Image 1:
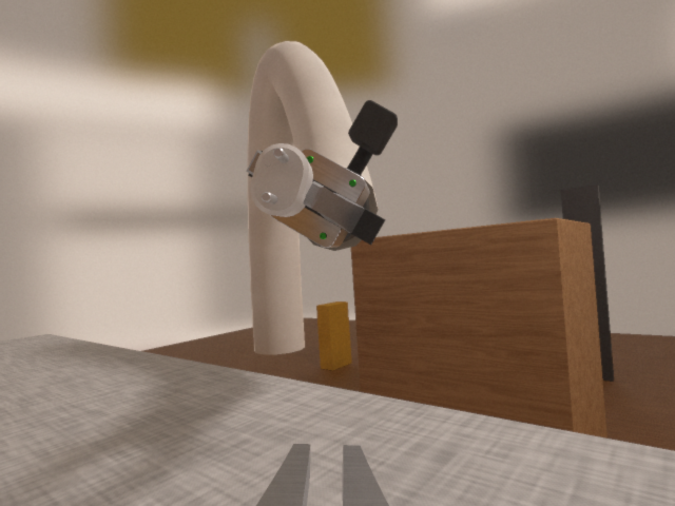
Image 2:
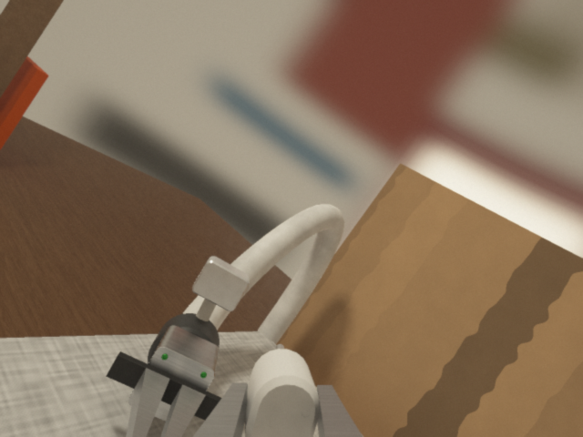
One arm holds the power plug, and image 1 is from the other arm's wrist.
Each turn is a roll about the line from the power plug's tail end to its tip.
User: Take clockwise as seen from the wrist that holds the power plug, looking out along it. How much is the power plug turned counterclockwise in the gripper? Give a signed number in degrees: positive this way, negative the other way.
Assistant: -13.6

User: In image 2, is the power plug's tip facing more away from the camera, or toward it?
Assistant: Away
